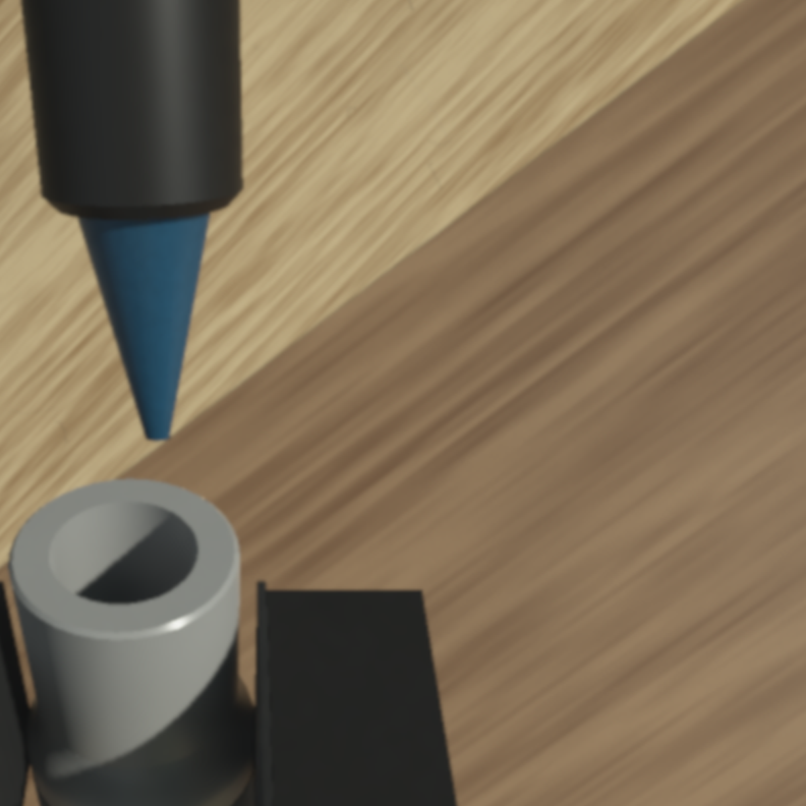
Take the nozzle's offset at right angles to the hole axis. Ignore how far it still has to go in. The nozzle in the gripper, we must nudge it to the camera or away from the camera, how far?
To the camera, 2 mm.

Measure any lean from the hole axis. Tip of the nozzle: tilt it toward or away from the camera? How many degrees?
Away, 19°

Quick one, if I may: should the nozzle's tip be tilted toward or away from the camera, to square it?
Away

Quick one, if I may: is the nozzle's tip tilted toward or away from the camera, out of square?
Toward

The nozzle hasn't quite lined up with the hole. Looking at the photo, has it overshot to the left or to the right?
It has overshot to the right.

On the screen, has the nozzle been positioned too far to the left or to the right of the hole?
It has been positioned too far to the right.
